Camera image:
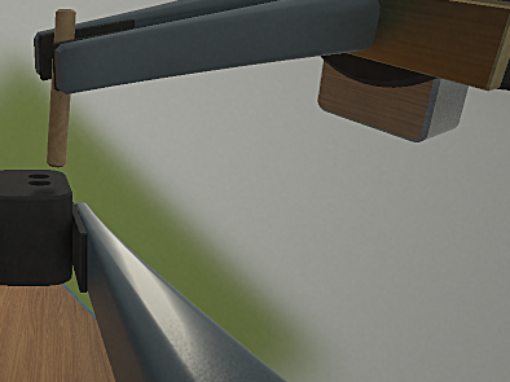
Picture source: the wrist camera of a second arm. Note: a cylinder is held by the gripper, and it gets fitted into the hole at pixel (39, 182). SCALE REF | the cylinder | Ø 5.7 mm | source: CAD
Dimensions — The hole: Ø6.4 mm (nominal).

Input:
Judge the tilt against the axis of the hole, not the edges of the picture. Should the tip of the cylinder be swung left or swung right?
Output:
It should be swung right.

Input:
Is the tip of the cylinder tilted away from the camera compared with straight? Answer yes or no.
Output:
yes

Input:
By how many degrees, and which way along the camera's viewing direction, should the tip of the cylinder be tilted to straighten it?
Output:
4° toward the camera

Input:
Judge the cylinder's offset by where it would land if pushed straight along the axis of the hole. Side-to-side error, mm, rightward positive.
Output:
4.7 mm

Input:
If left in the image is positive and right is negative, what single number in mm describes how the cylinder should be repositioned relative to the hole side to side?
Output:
+4.7 mm

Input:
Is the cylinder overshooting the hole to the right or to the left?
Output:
right

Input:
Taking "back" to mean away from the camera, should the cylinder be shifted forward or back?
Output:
forward

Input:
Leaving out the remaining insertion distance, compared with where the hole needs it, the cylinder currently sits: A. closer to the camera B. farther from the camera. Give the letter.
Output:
B
